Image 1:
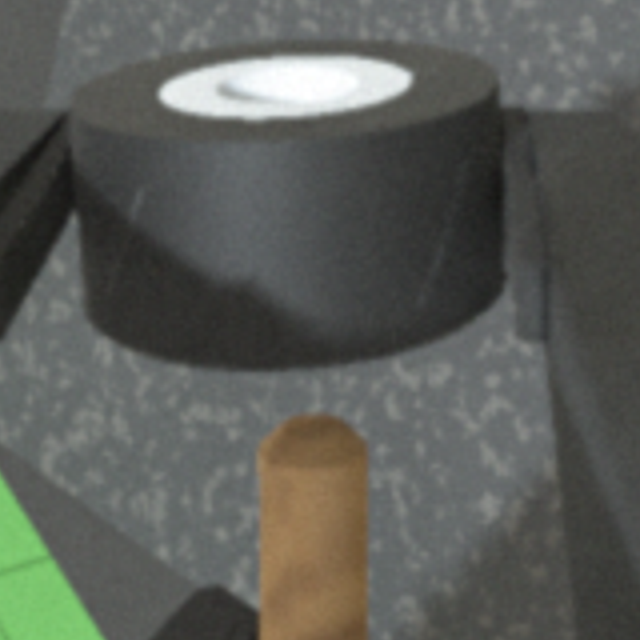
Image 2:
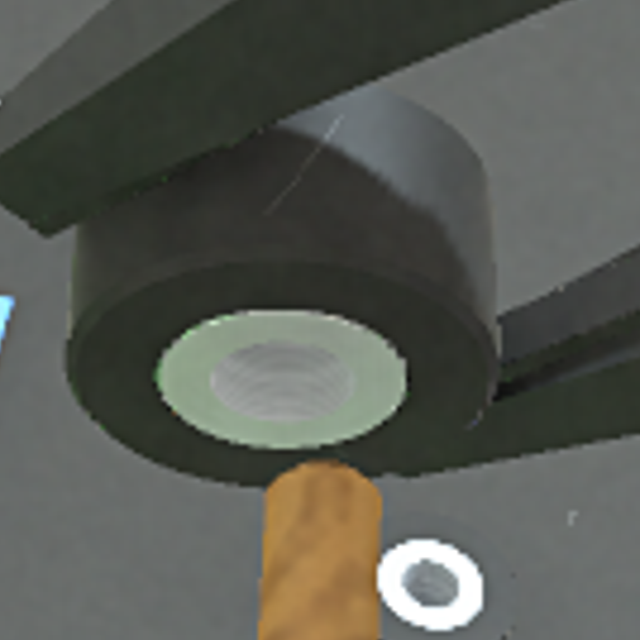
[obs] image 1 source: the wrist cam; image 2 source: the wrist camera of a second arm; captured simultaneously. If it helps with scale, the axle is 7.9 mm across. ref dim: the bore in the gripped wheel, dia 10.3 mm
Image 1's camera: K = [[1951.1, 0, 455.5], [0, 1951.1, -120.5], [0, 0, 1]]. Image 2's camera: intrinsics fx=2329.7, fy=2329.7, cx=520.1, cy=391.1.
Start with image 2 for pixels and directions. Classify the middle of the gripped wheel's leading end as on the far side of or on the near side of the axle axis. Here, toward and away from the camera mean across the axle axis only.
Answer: far side
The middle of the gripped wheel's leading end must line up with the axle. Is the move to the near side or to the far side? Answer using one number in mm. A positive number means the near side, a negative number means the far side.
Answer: 1.0
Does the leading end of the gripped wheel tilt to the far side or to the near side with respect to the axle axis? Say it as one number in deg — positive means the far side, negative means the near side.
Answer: 2.1
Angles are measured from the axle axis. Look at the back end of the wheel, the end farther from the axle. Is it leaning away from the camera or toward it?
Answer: Toward it
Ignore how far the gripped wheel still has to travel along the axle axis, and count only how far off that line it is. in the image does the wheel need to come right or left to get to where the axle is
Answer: right
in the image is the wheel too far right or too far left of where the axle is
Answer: too far left
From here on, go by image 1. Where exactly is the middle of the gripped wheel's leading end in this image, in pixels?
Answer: (296, 295)
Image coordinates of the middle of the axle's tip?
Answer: (313, 426)
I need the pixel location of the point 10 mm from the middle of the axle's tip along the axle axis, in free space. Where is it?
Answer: (312, 292)
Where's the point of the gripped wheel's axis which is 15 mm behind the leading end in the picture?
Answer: (286, 95)
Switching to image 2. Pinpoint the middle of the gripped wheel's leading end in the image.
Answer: (283, 383)
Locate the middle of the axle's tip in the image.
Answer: (324, 479)
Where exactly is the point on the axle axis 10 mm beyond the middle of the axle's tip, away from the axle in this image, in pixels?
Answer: (328, 362)
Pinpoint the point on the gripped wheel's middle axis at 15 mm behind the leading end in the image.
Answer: (287, 216)
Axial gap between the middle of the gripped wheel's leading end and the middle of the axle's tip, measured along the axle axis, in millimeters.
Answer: 8.7 mm
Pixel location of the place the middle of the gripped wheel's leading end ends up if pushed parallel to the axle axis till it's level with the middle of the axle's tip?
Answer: (278, 485)
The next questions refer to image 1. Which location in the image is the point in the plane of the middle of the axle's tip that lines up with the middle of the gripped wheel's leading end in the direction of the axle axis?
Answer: (297, 409)
